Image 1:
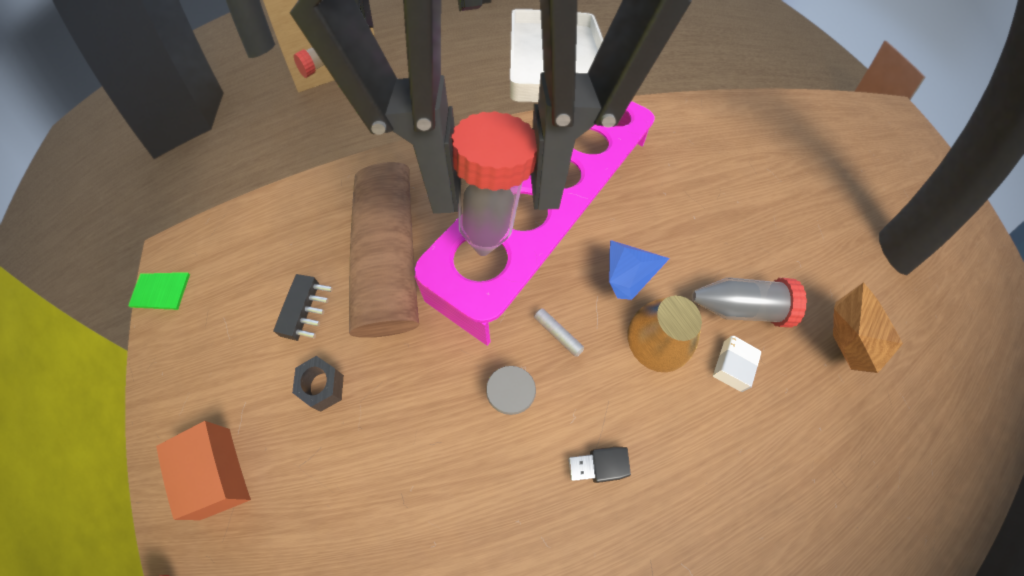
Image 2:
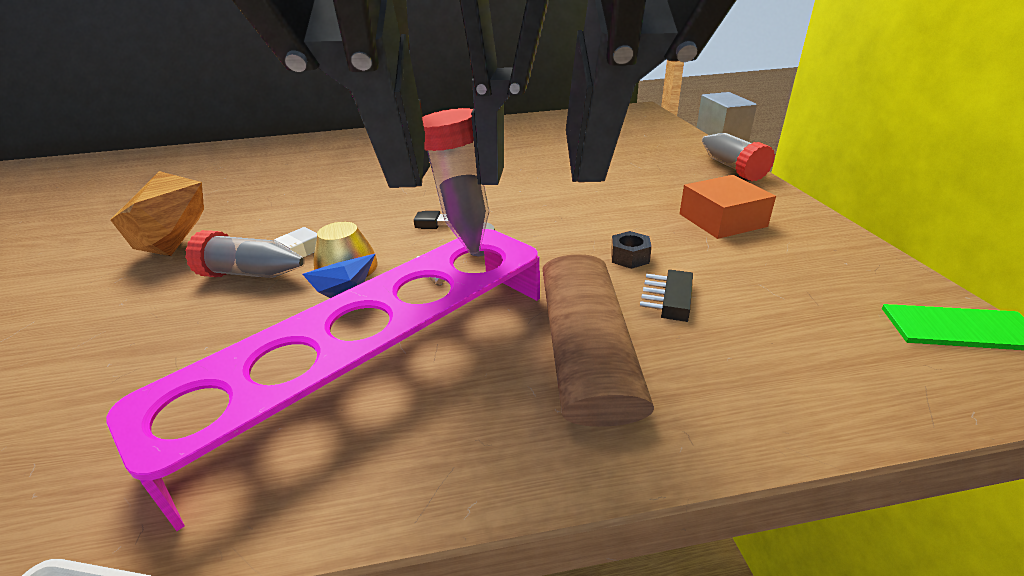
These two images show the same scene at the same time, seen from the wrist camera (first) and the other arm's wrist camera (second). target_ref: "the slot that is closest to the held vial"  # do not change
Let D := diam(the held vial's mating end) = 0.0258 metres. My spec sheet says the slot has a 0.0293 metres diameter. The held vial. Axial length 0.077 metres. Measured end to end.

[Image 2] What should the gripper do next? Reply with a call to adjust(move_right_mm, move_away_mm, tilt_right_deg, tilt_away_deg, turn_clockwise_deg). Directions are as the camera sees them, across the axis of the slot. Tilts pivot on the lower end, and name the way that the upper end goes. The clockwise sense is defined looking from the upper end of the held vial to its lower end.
adjust(1.4, -0.3, 6, -2, 0)
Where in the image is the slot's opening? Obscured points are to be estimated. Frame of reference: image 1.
[480, 255]
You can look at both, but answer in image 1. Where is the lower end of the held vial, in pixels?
[482, 250]
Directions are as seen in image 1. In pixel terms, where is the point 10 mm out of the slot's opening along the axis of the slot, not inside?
[479, 244]
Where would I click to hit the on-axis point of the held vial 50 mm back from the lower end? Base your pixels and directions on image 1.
[490, 186]
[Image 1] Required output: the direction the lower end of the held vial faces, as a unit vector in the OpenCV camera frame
[-0.11, 0.45, 0.88]
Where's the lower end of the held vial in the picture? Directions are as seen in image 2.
[474, 251]
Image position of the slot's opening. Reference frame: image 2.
[477, 257]
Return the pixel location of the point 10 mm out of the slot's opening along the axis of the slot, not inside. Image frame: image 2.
[476, 242]
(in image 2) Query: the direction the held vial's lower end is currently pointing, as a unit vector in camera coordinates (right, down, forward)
[0.15, 0.83, 0.53]
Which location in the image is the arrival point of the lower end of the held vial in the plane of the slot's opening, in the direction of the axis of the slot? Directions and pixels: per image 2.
[475, 257]
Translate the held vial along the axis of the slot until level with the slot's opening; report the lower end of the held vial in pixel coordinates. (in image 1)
[483, 255]
